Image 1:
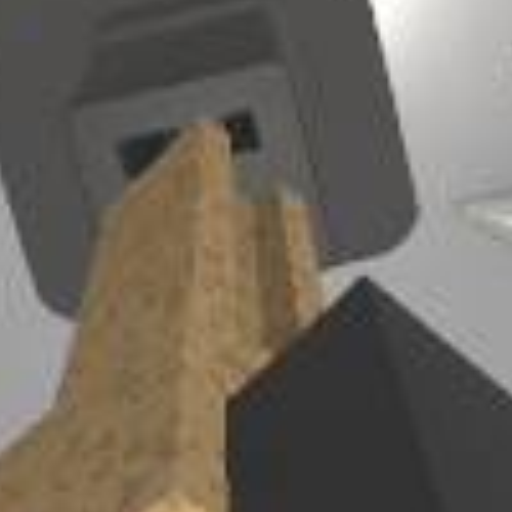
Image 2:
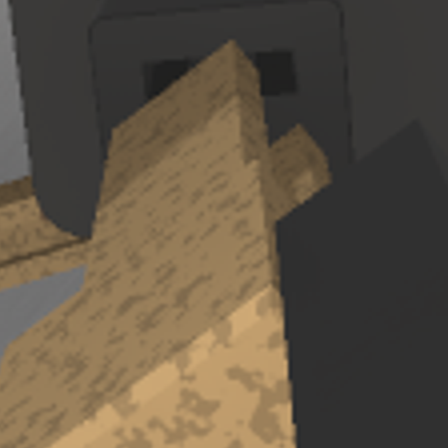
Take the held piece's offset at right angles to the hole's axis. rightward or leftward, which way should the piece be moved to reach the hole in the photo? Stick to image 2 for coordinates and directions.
rightward

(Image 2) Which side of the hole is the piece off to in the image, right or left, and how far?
Left, 0.8 mm

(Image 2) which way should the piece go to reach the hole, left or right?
right

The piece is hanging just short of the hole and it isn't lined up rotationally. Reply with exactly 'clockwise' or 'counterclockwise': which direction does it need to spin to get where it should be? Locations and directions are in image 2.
clockwise

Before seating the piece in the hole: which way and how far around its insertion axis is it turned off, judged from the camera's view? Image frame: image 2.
counterclockwise 32.7°
